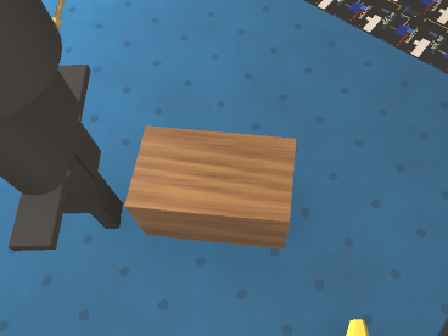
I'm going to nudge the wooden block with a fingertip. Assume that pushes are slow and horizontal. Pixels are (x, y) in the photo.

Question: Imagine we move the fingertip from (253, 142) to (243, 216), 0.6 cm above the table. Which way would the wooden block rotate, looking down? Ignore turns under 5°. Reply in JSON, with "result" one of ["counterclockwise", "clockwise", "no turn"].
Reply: {"result": "clockwise"}
